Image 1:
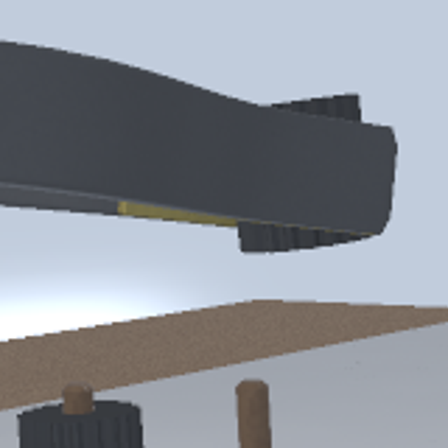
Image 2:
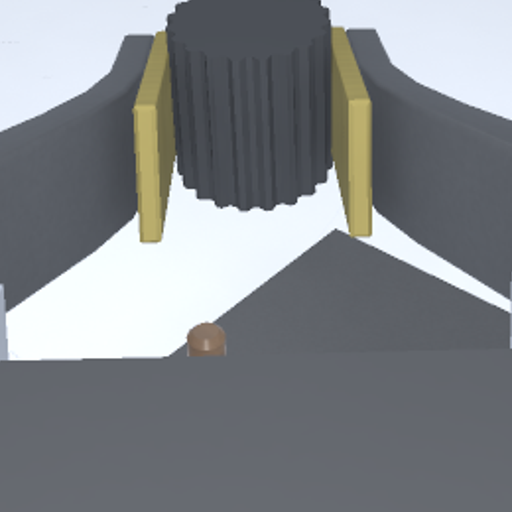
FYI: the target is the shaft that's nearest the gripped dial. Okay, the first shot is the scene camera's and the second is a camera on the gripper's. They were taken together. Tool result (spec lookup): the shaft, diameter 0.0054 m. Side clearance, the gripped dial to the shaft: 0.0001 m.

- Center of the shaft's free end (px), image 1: (251, 380)
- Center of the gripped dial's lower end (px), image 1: (307, 243)
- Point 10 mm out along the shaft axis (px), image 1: (248, 320)
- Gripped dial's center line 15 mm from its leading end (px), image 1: (296, 149)
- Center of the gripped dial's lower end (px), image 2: (254, 162)
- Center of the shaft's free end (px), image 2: (205, 331)
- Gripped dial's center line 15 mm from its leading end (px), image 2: (250, 67)
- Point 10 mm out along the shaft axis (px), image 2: (202, 271)
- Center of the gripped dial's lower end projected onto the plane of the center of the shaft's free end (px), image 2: (258, 294)
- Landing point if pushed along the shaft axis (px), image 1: (314, 380)

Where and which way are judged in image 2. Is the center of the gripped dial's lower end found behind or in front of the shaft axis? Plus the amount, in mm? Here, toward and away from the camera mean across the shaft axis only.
Behind, 7.2 mm

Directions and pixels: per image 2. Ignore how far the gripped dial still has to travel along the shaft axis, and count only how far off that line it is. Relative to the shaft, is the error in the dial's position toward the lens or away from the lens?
Away from the lens

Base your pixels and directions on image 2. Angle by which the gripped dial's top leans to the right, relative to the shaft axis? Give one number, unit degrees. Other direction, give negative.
-1

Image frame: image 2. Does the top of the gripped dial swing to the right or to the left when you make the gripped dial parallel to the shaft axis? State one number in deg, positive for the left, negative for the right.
-1

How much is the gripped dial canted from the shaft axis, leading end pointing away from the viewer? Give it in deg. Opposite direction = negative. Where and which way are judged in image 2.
4

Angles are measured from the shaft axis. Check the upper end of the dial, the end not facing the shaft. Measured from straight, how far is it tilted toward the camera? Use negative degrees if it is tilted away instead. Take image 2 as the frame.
4°

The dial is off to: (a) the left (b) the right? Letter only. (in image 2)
b

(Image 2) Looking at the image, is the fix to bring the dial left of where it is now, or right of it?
The fix is to bring it left.

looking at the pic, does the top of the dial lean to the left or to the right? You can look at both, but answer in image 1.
left

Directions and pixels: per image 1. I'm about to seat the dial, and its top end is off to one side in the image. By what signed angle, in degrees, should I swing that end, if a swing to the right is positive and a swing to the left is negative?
4°
